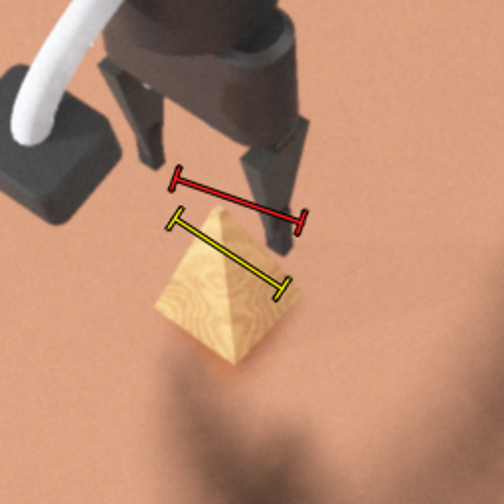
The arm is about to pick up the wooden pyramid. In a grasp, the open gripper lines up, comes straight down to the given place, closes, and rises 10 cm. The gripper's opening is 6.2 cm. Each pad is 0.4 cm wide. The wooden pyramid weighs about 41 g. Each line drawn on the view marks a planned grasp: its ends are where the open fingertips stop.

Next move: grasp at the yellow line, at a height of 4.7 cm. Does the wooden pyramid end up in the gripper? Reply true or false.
true
